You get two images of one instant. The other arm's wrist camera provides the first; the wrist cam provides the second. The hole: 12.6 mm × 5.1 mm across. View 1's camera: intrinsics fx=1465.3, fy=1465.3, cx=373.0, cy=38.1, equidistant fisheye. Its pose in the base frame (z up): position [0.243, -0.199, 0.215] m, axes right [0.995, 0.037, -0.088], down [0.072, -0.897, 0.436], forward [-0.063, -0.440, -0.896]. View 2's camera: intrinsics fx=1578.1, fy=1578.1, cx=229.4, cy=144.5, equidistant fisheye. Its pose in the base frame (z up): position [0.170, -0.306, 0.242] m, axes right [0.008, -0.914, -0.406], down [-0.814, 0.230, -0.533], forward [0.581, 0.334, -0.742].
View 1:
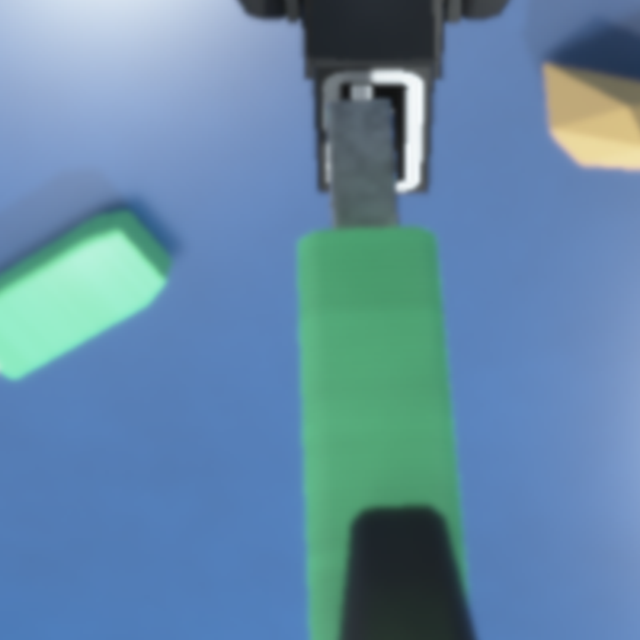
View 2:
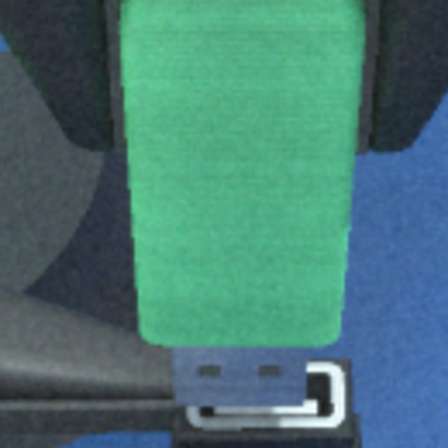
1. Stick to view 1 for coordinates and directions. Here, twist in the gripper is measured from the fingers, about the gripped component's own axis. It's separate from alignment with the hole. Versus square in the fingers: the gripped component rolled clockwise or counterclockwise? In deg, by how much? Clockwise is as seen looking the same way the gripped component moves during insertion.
0 degrees
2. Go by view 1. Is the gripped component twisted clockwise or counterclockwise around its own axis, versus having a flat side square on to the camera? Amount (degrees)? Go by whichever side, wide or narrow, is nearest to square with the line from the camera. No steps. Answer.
2 degrees clockwise
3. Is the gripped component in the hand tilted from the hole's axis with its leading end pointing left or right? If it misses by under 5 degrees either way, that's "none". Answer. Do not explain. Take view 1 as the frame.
none
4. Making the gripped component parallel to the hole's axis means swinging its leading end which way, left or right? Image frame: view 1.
right
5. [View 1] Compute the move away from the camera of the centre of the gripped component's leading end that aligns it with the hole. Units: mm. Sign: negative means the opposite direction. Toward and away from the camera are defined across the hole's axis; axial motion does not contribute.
2.4
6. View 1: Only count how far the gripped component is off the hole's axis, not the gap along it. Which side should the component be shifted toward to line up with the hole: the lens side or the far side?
the far side
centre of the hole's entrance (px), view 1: [373, 134]
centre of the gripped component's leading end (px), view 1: [358, 147]
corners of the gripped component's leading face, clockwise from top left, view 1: [326, 98], [390, 96], [388, 192], [330, 195]
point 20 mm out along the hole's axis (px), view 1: [373, 368]
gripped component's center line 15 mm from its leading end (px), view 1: [369, 327]
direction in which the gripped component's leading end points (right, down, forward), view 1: [-0.05, -0.76, 0.64]
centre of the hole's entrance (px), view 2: [265, 395]
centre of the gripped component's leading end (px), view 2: [239, 387]
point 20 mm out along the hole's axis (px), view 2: [265, 269]
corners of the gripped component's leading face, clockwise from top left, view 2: [175, 367], [304, 368], [305, 408], [173, 407]
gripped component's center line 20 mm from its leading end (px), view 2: [240, 247]
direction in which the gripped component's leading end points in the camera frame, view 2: [0.00, 0.69, 0.72]
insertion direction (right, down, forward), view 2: [0.02, 0.66, 0.75]
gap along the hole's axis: 3.1 mm
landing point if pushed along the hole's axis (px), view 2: [240, 405]
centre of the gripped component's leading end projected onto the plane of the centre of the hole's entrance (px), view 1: [359, 114]
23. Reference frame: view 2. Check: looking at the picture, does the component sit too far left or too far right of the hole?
Too far left
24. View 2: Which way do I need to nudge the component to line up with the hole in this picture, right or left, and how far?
Right, 2.4 mm
